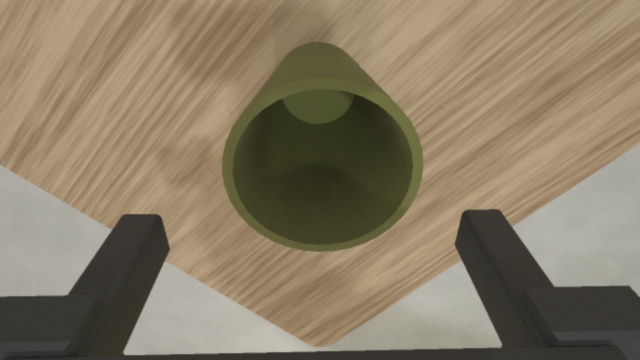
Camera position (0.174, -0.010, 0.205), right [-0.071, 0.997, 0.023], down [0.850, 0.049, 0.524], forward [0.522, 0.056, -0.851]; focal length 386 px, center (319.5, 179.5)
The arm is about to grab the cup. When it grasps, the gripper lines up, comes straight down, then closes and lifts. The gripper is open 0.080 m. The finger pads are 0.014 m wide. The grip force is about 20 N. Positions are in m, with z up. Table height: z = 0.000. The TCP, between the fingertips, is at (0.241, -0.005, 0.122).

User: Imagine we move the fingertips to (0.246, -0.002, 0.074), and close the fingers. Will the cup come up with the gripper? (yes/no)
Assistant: yes

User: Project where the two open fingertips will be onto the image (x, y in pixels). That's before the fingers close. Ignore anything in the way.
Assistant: (214, 164) and (421, 162)

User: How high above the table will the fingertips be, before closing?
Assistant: 0.074 m

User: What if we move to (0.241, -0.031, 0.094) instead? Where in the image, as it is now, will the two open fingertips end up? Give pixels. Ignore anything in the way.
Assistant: (113, 175) and (354, 172)

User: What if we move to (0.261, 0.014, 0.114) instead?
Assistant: (244, 268) and (491, 264)

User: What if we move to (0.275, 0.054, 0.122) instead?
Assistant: (363, 321) and (603, 316)
